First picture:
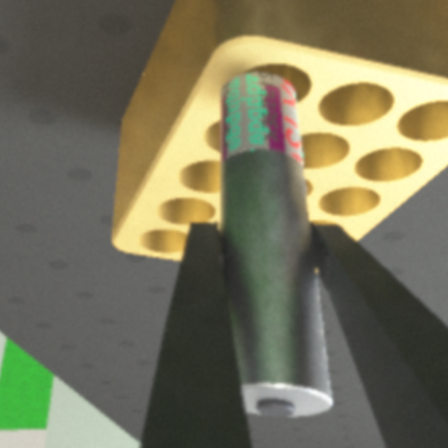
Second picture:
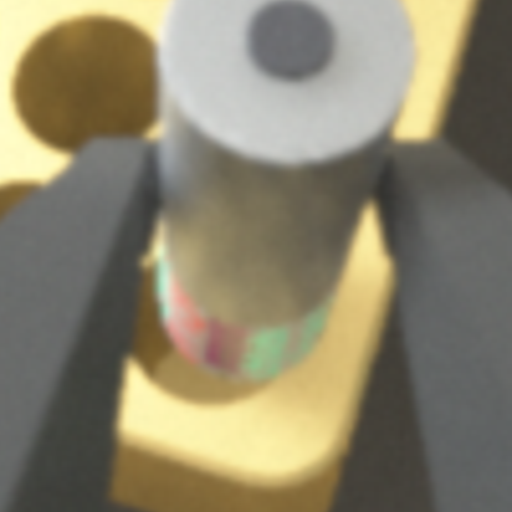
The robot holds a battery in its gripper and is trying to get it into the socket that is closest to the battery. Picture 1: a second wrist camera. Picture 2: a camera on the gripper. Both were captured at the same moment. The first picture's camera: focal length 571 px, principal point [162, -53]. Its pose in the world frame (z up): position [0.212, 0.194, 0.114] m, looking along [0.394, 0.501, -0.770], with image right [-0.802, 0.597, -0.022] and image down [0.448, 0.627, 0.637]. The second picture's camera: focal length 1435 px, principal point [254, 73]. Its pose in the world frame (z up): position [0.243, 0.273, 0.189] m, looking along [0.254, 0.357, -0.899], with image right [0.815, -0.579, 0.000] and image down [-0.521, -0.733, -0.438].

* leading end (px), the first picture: [257, 94]

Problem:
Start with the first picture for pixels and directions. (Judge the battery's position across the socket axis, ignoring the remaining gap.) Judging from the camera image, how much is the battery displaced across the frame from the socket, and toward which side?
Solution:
5 mm toward the left

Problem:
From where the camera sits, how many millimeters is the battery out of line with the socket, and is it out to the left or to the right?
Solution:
5 mm, to the left
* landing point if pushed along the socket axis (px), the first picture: [256, 92]

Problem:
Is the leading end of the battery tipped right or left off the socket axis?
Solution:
right

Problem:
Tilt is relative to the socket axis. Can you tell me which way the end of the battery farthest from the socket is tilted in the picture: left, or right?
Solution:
Left
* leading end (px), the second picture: [246, 299]
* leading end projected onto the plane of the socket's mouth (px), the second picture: [246, 300]
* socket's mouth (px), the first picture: [273, 87]
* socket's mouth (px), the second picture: [211, 319]
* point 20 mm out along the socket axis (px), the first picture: [282, 152]
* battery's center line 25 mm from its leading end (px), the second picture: [257, 231]
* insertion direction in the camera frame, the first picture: [0.02, -0.64, 0.77]
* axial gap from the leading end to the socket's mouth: 1 mm
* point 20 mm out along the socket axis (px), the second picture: [206, 269]
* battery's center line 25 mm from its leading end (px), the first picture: [261, 178]

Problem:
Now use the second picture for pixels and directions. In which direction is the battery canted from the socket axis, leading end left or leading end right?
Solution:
left

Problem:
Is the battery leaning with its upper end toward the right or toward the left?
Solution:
Its upper end is leaning toward the right.
